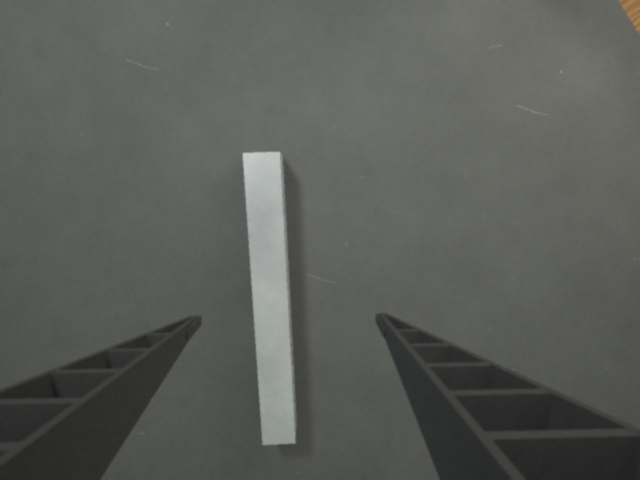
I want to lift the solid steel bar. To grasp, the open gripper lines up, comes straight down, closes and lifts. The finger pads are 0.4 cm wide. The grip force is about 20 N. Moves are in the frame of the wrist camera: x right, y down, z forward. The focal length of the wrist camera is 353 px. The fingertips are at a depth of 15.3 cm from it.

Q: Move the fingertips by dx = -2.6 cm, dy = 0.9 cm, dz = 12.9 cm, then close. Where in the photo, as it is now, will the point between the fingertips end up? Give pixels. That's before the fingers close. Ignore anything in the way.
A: [270, 293]

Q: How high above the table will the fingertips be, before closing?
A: 0.7 cm

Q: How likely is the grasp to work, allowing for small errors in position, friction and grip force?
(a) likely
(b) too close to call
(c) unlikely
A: a

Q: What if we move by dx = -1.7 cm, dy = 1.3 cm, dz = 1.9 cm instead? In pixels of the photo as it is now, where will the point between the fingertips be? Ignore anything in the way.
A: [257, 336]

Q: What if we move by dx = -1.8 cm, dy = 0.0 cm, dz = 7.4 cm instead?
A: [271, 293]

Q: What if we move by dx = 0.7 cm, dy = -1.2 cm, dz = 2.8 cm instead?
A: [307, 283]
